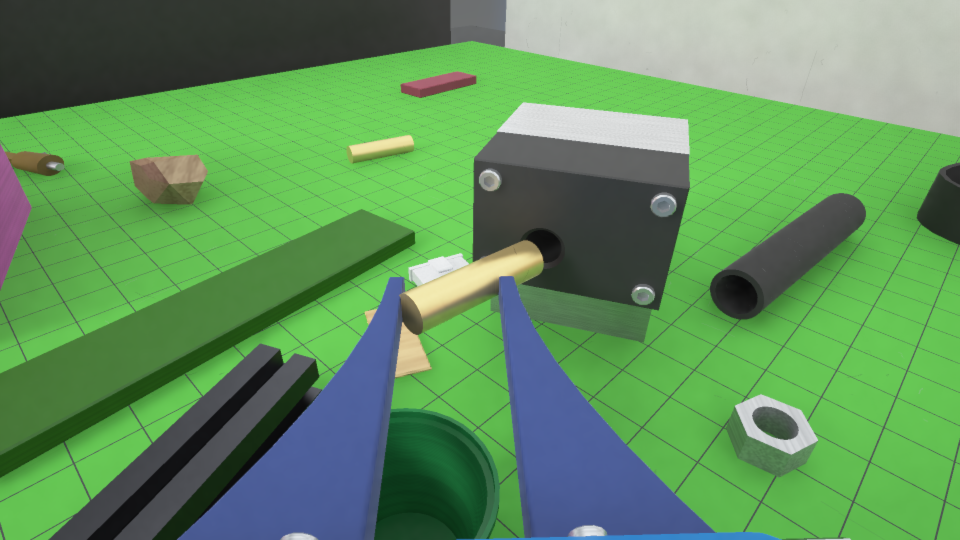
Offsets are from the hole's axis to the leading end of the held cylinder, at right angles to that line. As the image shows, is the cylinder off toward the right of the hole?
No
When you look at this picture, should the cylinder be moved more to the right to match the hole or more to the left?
right
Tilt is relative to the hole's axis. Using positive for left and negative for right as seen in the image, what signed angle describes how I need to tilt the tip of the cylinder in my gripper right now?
30°
